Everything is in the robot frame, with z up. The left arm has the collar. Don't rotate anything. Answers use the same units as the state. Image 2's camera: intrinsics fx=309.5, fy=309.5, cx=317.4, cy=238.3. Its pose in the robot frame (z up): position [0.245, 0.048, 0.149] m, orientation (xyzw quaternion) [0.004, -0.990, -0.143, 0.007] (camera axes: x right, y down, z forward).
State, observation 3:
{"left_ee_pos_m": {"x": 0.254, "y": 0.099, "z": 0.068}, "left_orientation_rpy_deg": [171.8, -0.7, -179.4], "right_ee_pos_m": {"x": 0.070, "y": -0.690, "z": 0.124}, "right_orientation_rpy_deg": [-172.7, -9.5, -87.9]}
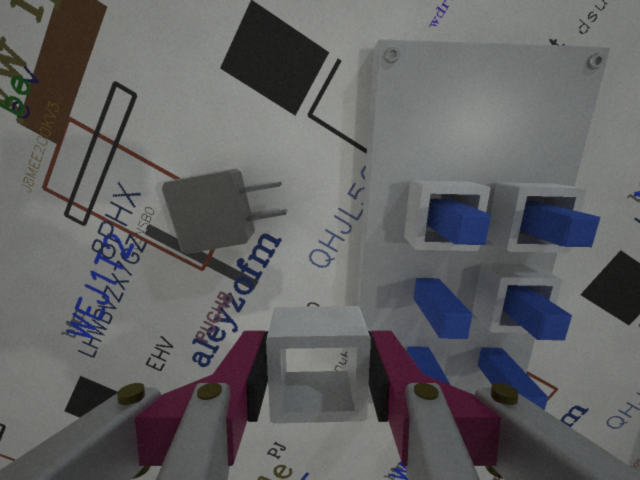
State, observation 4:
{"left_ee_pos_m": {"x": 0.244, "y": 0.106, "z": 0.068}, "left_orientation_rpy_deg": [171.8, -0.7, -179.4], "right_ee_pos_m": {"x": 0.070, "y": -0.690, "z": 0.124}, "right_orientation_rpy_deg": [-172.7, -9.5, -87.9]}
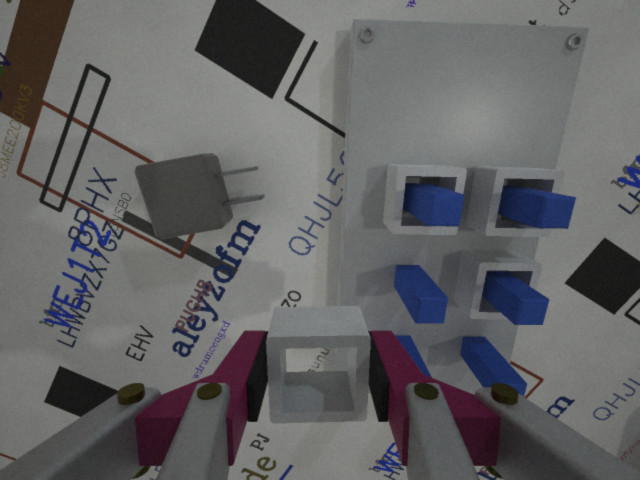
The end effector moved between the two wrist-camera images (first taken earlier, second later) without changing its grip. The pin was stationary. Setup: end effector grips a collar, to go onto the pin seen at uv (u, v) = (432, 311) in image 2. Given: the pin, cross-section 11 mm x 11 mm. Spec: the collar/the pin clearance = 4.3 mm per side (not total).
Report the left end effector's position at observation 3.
{"x": 0.254, "y": 0.099, "z": 0.068}
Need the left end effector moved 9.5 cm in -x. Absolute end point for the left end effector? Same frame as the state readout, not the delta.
{"x": 0.149, "y": 0.106, "z": 0.068}
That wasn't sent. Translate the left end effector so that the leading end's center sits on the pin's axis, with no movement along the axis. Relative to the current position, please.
{"x": -0.043, "y": -0.002, "z": 0.000}
